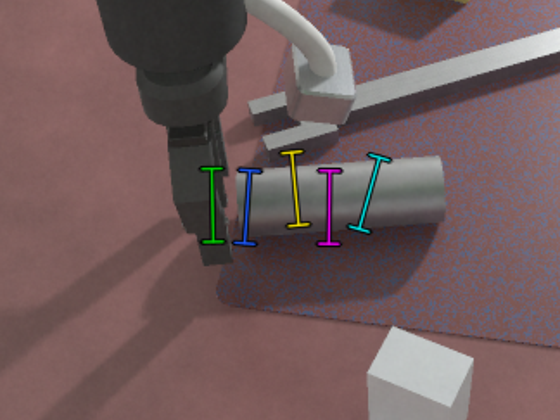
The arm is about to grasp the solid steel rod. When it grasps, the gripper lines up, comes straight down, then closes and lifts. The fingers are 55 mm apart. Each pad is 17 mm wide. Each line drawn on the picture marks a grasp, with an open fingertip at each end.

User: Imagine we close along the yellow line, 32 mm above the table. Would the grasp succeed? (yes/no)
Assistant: no
